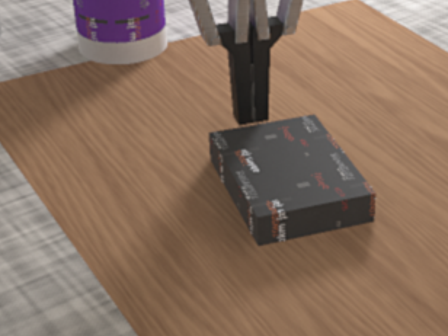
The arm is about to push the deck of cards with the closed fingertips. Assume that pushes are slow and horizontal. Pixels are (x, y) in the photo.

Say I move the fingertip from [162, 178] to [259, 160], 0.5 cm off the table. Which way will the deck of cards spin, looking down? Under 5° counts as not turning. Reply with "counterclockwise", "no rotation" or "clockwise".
clockwise
